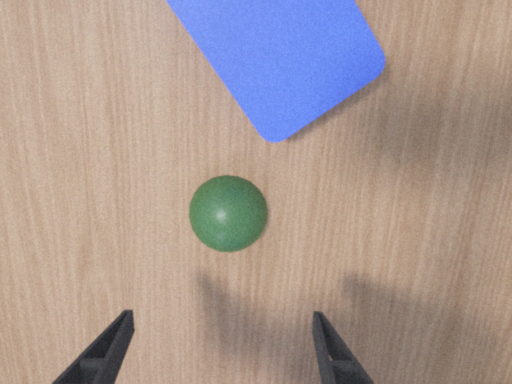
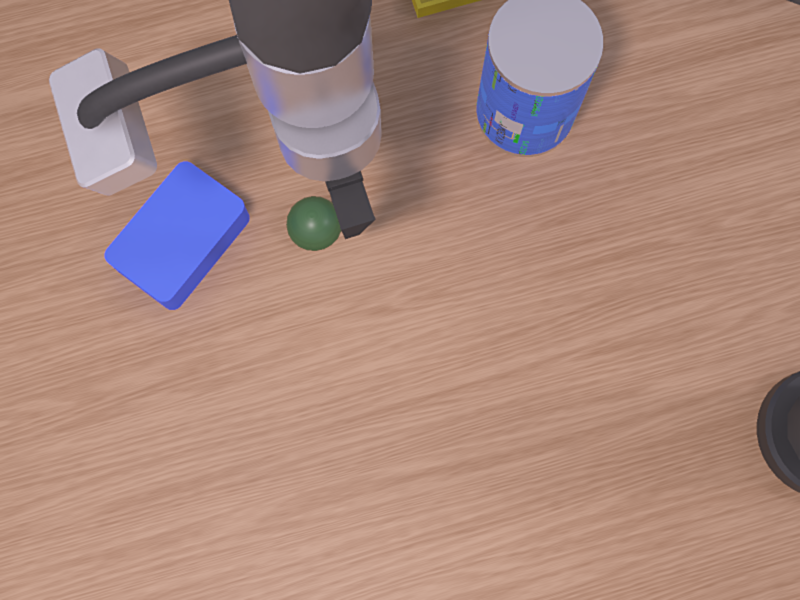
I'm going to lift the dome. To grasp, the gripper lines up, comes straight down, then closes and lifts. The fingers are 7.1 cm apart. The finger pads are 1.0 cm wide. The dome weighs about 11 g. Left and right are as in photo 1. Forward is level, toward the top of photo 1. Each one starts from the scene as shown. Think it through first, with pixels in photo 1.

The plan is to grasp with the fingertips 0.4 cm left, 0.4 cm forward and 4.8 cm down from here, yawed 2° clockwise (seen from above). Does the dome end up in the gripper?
Open fingertips: [151, 252] and [293, 258]
Their height above the table: 1.5 cm
Way in: clear.
The fingers overlap it by 0.2 cm from their tips.
They only catch its edge, so the first finger pushes it aside.
Answer: No.

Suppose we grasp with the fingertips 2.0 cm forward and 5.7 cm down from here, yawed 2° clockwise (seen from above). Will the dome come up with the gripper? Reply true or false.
Open fingertips: [159, 215] and [299, 221]
Their height above the table: 0.6 cm
Way in: clear.
The fingers overlap it by 1.5 cm from their tips.
Width at the pads: 3.8 cm
Once gripped, the pads press on it about 20° from head-on.
Weight: about 11 g
Center of mass: [227, 218], 0.1 cm horizontally from the middle of where it's gripped
The pads can hold that.
Answer: true

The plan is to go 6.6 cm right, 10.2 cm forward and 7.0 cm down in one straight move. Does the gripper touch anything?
Path of the gripper's tip: [223, 321] to [366, 48]
Height above the table: 6.3 cm to -0.7 cm
After 9.5 cm, a finger hits the bar of soap at [247, 116].
Answer: Yes.
